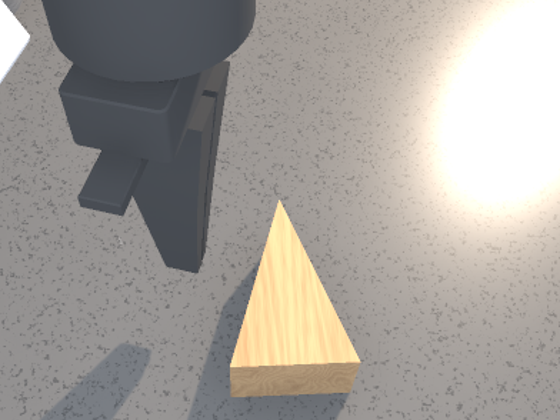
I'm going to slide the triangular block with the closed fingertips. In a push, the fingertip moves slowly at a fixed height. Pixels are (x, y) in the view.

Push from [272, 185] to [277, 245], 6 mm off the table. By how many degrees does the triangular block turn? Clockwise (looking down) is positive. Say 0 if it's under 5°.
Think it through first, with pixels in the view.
In the view, it goes mostly down.
The center of mass is at [287, 321]. Projected to the push's height, it's at [286, 332].
The push's line passes through the center of mass.
Pushing down, through the center of mass, slides it with almost no turn.
Answer: 0
